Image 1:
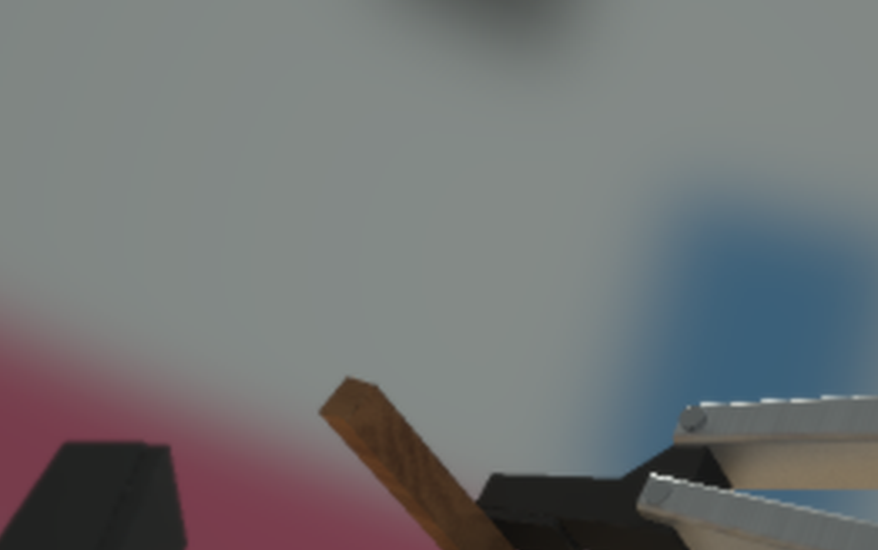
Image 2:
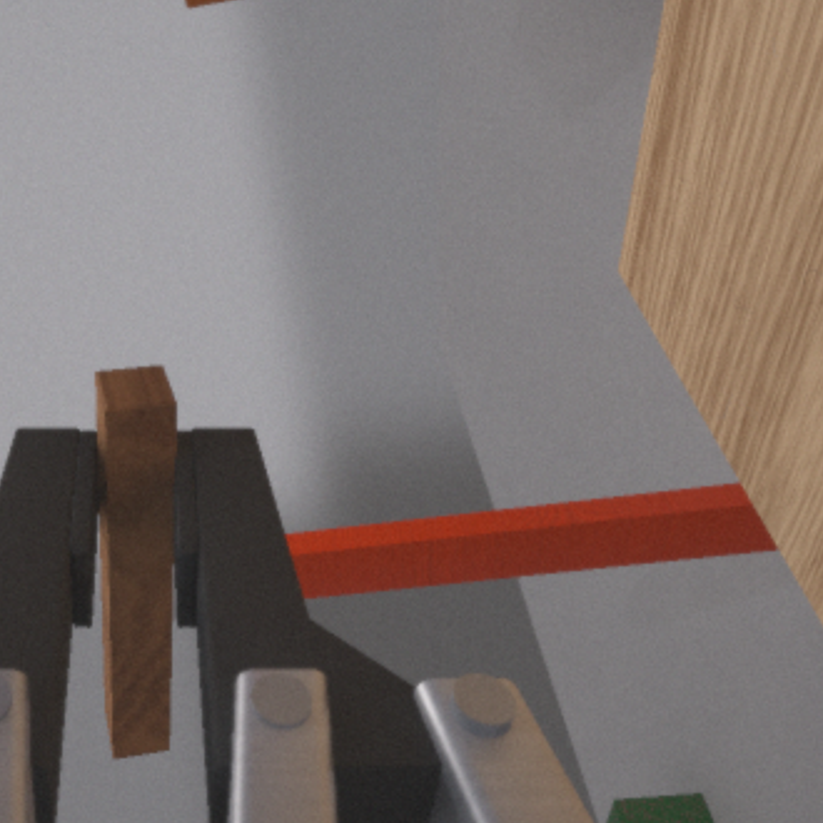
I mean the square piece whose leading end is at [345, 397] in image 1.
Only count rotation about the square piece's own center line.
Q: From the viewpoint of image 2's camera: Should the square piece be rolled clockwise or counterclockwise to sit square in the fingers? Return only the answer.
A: clockwise
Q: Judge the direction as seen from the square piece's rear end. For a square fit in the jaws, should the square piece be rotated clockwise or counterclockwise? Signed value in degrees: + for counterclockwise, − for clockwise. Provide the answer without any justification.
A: -10
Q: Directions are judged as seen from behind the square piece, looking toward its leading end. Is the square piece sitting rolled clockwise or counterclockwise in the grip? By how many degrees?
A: 10 deg counterclockwise
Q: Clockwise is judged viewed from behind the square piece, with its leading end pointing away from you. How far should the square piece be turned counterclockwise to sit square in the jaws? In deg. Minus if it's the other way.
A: -10
